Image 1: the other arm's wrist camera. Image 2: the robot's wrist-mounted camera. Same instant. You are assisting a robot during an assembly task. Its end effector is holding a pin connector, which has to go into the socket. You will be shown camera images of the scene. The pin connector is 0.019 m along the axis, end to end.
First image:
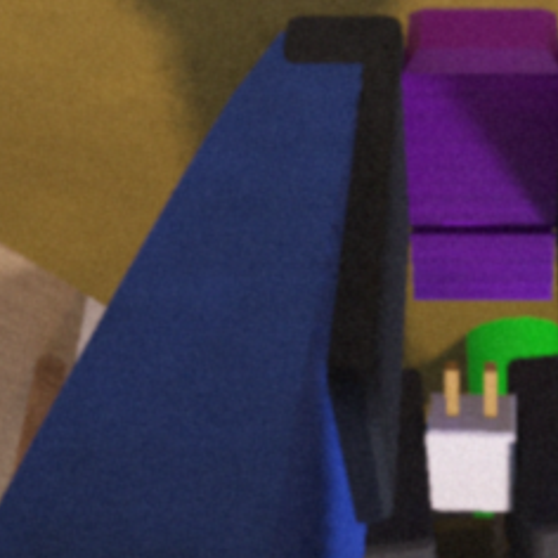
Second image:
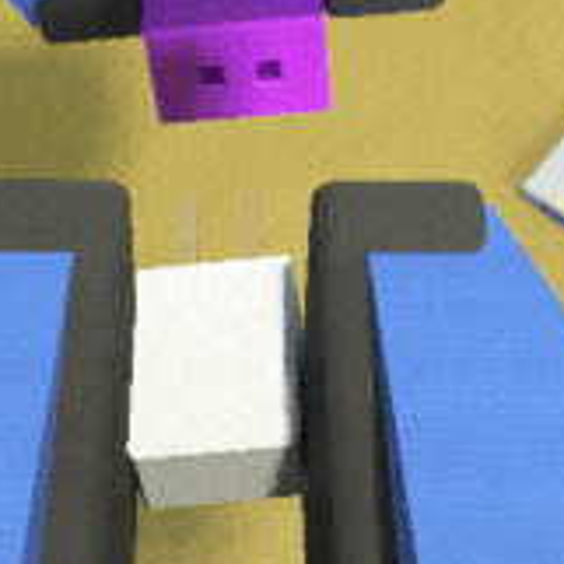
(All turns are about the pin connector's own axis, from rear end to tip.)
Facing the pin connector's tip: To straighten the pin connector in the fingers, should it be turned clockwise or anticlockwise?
anticlockwise
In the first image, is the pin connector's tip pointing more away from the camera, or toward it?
toward
